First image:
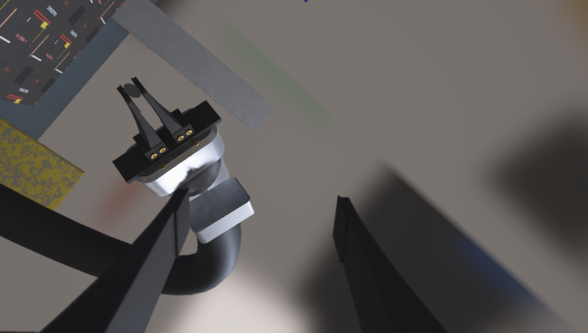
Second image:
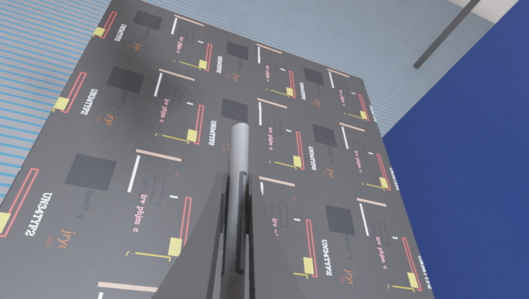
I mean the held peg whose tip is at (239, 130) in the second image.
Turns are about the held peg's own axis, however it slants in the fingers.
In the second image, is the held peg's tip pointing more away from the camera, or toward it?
Away

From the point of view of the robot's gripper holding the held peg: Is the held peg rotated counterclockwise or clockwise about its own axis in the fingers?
Clockwise

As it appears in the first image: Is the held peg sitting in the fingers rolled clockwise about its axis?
No

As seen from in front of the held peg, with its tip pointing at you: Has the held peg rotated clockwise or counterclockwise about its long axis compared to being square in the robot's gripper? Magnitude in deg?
Counterclockwise, 21°

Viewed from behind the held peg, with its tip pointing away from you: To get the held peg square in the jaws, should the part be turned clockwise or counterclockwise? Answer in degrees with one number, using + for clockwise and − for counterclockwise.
-21
